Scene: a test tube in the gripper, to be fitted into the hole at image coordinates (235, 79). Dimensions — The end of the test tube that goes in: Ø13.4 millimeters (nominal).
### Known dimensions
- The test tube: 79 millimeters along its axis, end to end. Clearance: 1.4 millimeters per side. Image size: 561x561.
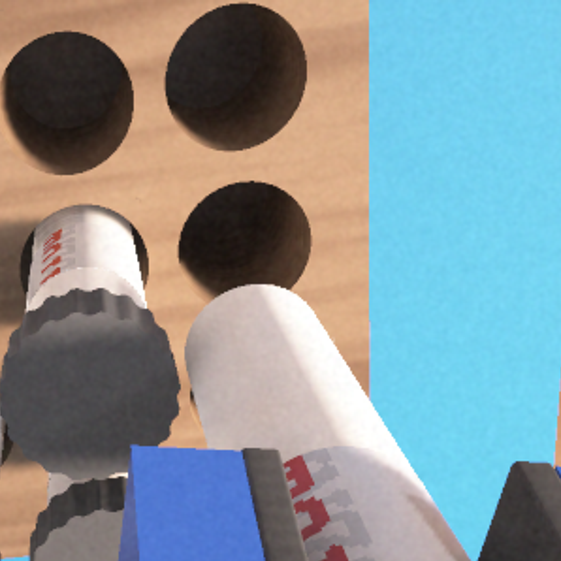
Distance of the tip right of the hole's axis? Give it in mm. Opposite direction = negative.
-0.3
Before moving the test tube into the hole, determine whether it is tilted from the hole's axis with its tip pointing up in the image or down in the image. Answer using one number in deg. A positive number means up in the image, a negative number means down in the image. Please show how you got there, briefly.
Tip at (251, 346)
30 mm back along its center line: (309, 478)
If it were straight, that would be at (306, 477)
The difference has a component of 0.9 px down in the image
At about 11.87 px/mm, that's 0.9 / 11.87 = 0.1 mm
Its back end leans asin(0.1 / 30) = 0° that way
Answer: 0
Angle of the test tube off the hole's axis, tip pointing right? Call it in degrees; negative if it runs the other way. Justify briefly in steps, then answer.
Tip at (251, 346)
30 mm back along its center line: (309, 478)
If it were straight, that would be at (306, 477)
The difference has a component of 3.0 px right
At about 13.25 px/mm, that's 3.0 / 13.25 = 0.2 mm
Its back end leans asin(0.2 / 30) = 0° that way
Answer: 0
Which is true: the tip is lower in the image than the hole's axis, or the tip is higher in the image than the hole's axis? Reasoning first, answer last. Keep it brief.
Tip at (251, 346), hole at (235, 79)
Gap along the axis ≈ 32.1 mm
Pushed straight in, it lands at (215, 261)
Its miss has a component of 182.4 px down in the image
Scale that way ≈ 8.53 px/mm
Offset = 182.4 / 8.53 = 21.4 mm
Answer: Lower
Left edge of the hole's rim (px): (165, 78)
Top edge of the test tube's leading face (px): (258, 288)
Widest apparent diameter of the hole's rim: 153 px
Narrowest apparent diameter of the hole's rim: 137 px
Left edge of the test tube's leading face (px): (190, 345)
